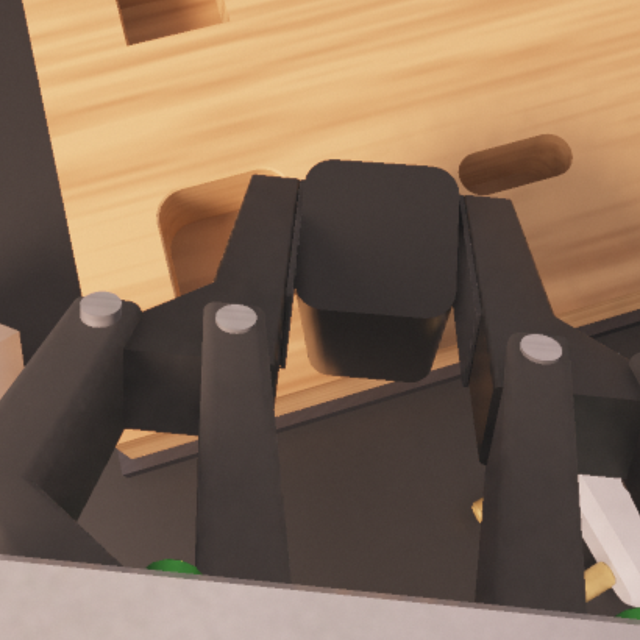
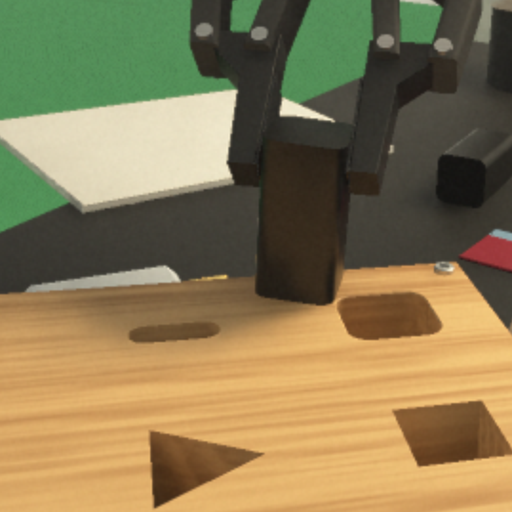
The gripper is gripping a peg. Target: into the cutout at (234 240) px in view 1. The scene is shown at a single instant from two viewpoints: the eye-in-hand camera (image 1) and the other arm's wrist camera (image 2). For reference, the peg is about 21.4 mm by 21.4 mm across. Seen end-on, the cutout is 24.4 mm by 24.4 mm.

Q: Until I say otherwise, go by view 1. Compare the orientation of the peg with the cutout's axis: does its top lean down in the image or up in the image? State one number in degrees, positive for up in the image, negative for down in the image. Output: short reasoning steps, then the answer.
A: Tip at (372, 316)
30 mm back along its center line: (376, 265)
If it were straight, that would be at (388, 270)
The difference has a component of 5.1 px up in the image
At about 6.66 px/mm, that's 5.1 / 6.66 = 0.8 mm
Its top leans asin(0.8 / 30) = 2° that way, so its tip points down in the image
Final answer: +2
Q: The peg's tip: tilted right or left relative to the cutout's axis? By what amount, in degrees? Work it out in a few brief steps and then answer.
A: Tip at (372, 316)
30 mm back along its center line: (376, 265)
If it were straight, that would be at (388, 270)
The difference has a component of 12.0 px left
At about 6.82 px/mm, that's 12.0 / 6.82 = 1.8 mm
Its top leans asin(1.8 / 30) = 3° that way, so its tip points right
Final answer: 3° right
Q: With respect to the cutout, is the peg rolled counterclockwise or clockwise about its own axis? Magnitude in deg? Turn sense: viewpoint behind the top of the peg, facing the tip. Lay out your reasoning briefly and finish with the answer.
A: Across its tip, its midline runs from (311, 311) to (434, 321)
Matched to the cutout, that would run from (313, 334) to (431, 298)
So it's rolled about 22° clockwise
Final answer: 22° clockwise
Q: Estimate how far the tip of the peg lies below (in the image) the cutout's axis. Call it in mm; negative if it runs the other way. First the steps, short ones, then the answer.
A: Tip at (372, 316), cutout at (234, 240)
Gap along the axis ≈ 0.9 mm
Pushed straight in, it lands at (372, 317)
Its miss has a component of 76.3 px down in the image
Scale that way ≈ 5.56 px/mm
Offset = 76.3 / 5.56 = 13.7 mm
Final answer: +13.7
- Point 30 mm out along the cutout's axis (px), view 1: (225, 182)
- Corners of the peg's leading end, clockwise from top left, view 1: (316, 252), (437, 261), (432, 384), (305, 373)
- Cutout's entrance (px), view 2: (387, 314)
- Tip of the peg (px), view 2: (299, 283)
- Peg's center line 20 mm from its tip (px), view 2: (304, 215)
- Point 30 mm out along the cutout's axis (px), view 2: (392, 205)
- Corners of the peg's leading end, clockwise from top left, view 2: (270, 261), (345, 271), (331, 307), (251, 295)
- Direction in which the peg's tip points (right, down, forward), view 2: [-0.11, 0.91, 0.40]
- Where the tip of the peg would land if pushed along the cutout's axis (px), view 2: (299, 286)
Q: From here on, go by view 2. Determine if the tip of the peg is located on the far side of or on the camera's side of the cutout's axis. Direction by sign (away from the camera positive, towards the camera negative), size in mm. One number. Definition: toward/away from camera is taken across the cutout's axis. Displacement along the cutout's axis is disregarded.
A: +15.2
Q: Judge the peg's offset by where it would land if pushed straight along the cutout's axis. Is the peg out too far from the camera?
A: Yes
